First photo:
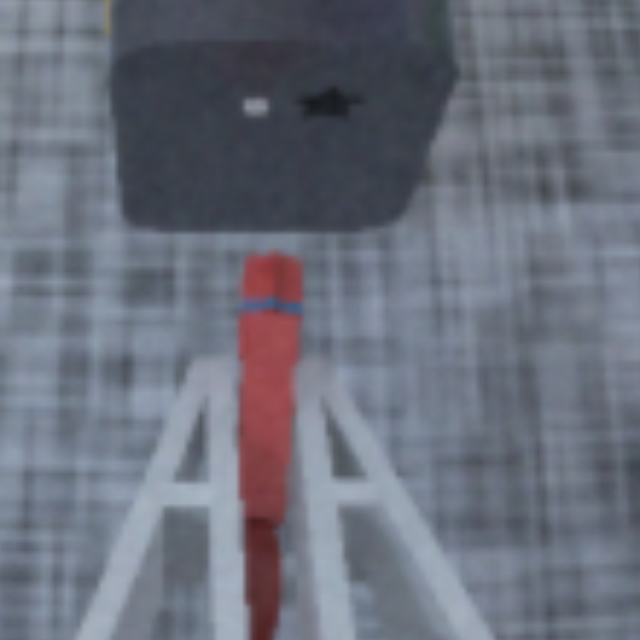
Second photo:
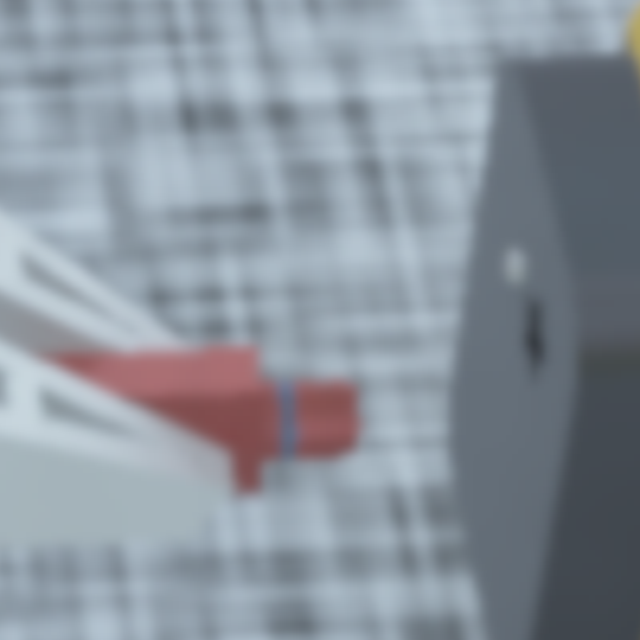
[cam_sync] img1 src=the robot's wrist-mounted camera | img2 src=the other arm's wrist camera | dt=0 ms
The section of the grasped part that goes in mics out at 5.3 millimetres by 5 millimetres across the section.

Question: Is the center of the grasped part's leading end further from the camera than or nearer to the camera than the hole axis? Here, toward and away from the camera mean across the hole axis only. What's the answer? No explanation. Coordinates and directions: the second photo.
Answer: Further
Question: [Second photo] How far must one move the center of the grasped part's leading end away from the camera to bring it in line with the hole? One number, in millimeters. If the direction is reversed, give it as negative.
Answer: -11
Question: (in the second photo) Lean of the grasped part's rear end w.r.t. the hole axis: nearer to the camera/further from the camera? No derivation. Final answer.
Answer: Further
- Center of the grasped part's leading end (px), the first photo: (273, 258)
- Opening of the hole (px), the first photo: (329, 104)
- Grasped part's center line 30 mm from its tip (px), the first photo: (251, 600)
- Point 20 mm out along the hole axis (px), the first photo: (341, 331)
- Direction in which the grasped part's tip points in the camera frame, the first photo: [0.08, -0.92, 0.39]
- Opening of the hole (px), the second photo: (534, 335)
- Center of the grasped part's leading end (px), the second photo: (358, 416)
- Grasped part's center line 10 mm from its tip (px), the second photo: (205, 423)
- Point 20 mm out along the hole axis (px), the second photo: (219, 350)
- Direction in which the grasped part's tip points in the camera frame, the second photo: [1.00, -0.04, -0.06]
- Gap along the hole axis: 10 mm
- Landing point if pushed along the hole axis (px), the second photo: (503, 409)
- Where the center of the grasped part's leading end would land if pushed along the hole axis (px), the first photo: (270, 160)
